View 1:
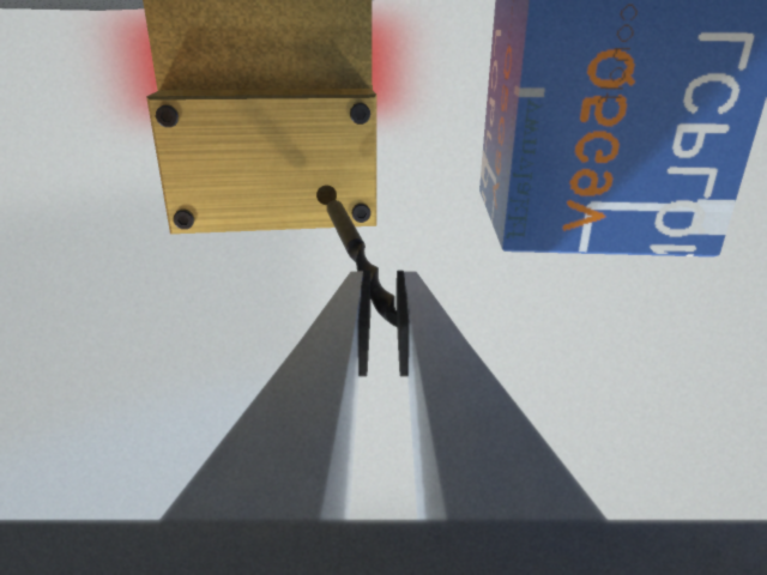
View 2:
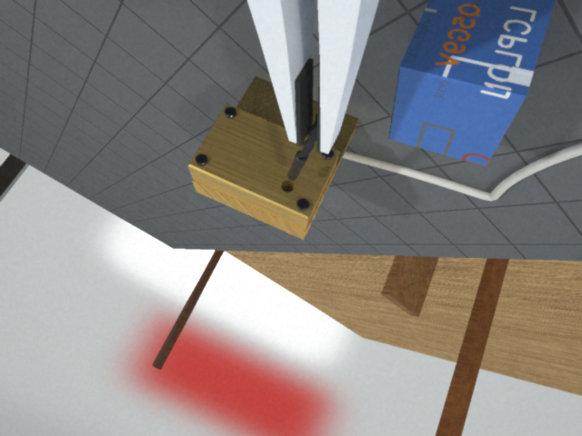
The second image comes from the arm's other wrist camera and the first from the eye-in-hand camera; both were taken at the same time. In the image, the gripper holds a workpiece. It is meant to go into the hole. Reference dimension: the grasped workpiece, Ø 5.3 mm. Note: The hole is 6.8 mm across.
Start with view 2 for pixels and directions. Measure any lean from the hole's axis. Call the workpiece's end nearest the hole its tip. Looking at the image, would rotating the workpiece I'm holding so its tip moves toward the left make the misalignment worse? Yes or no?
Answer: Yes
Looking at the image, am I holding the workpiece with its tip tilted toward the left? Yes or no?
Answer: Yes
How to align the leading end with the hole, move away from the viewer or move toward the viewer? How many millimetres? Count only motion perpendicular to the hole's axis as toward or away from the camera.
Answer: away, 1 mm
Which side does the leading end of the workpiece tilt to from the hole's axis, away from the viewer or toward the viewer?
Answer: away
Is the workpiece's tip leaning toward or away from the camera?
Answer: It's leaning away from the camera.
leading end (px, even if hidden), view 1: [334, 207]
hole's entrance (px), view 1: [326, 195]
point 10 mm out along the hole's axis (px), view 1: [328, 204]
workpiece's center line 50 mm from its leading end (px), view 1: [378, 290]
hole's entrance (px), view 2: [287, 186]
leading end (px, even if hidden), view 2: [292, 175]
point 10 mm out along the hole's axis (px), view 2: [288, 177]
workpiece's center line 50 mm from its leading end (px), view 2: [312, 135]
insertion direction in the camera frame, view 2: [-0.05, 0.35, 0.94]
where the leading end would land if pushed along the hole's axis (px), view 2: [290, 187]
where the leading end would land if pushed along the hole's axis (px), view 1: [332, 195]
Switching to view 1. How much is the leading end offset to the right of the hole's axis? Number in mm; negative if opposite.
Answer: 2
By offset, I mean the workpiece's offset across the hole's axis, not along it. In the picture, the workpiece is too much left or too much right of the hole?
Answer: Too much right
